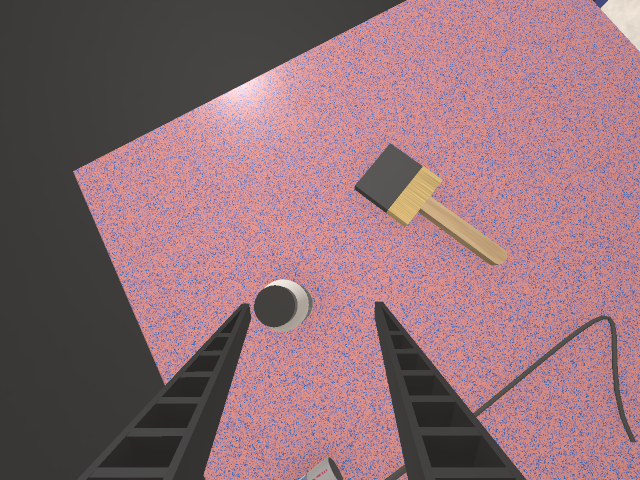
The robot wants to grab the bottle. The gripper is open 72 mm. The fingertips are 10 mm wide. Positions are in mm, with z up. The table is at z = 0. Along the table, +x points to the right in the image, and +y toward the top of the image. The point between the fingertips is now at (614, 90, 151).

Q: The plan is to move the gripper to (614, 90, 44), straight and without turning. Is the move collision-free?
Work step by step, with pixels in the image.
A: Path of the gripper's tip: (312, 310) to (318, 306)
Height above the table: 151 mm to 44 mm
After 28 mm, a finger hits the bottle at (261, 315).
Answer: No
